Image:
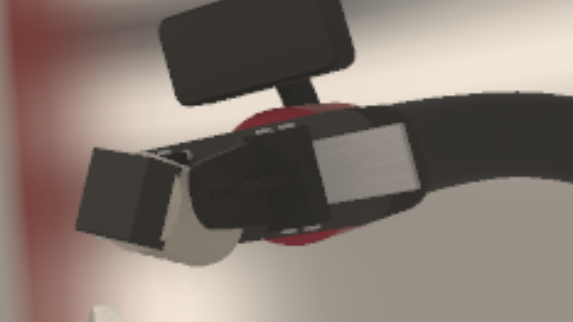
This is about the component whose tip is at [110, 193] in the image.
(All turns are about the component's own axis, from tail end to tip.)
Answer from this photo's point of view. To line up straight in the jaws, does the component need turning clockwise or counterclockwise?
counterclockwise
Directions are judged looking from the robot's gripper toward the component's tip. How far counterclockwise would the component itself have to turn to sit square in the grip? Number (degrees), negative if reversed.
-21
